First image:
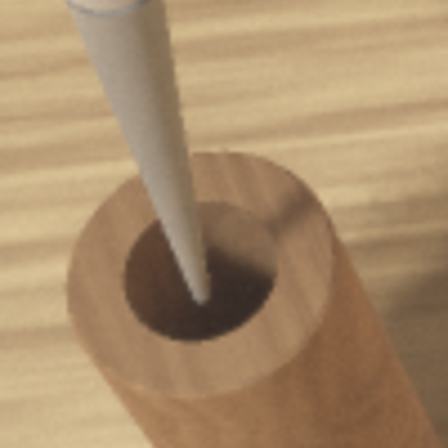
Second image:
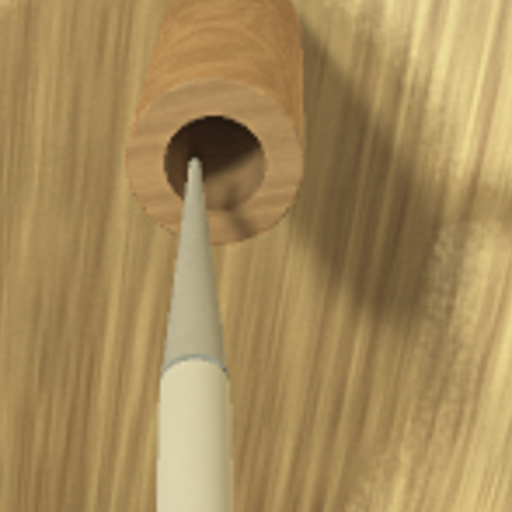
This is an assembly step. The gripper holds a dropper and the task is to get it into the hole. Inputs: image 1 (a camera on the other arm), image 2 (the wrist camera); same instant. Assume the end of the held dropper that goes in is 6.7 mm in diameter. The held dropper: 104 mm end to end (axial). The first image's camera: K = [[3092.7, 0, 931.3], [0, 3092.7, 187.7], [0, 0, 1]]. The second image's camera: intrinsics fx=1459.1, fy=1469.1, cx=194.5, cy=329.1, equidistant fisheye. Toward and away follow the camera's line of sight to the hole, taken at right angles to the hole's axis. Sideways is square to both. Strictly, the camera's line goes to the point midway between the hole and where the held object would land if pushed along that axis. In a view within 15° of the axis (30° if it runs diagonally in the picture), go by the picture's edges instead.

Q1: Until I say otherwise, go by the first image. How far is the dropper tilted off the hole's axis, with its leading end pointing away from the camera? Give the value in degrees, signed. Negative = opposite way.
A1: -1
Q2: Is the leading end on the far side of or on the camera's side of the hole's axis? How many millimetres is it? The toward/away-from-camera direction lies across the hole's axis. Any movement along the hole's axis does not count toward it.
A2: 2.2 mm to the camera's side
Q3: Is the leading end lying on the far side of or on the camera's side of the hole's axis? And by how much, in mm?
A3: 2.2 mm to the camera's side
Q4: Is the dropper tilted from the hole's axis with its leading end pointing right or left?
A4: Left
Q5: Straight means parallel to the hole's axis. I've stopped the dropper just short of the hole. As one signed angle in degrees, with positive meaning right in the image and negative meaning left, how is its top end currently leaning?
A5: 7°
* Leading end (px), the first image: [201, 294]
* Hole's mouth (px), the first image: [201, 270]
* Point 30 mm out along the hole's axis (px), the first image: [96, 95]
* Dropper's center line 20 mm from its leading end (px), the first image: [163, 163]
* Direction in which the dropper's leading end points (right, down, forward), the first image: [-0.06, 0.52, 0.85]
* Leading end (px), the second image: [195, 164]
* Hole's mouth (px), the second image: [214, 164]
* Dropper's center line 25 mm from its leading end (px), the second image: [195, 275]
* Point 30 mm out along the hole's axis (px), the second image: [201, 271]
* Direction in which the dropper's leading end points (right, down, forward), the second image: [0.00, -0.57, 0.82]
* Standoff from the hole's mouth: 0.6 mm
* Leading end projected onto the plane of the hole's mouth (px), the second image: [195, 162]
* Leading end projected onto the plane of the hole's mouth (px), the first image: [203, 297]
